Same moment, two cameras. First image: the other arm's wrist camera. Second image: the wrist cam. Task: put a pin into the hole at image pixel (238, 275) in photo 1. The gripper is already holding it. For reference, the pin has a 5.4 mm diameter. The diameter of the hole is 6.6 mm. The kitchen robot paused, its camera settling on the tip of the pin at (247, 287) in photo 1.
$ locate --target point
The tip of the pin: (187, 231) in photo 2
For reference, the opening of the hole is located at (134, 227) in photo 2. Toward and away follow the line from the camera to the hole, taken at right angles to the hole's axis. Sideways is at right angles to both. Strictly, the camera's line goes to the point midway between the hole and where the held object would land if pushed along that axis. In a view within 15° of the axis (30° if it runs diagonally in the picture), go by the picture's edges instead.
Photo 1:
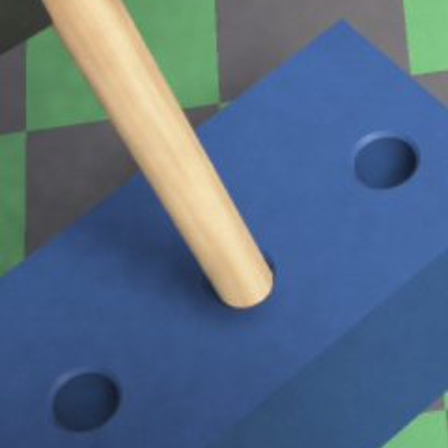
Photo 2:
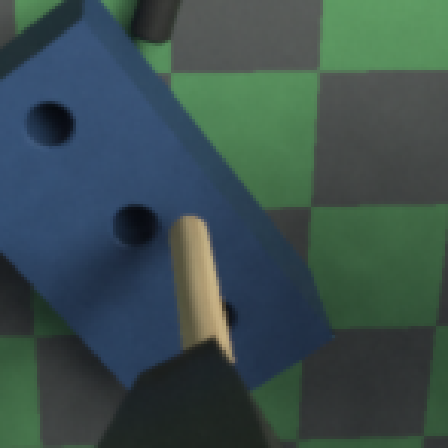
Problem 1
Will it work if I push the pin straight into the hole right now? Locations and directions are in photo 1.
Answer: No. Move the pin 7.8 mm further from the camera. Then guide it straight in.
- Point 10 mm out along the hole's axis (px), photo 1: (206, 219)
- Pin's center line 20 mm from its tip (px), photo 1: (173, 161)
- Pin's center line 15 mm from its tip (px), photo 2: (196, 284)
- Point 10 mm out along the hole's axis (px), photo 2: (136, 258)
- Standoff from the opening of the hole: 8.2 mm
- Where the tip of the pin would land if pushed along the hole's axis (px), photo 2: (184, 207)
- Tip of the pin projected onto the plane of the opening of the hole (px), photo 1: (272, 331)
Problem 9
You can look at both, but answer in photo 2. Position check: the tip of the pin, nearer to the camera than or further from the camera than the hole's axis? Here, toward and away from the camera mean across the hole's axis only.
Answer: Nearer
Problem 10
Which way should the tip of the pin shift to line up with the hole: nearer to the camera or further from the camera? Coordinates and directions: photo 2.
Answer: Further
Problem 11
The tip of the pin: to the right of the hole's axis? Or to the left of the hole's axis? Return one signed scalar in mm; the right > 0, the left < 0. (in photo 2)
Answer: 7.4
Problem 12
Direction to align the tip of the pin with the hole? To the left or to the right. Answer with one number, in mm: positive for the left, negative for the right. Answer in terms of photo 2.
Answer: 7.4
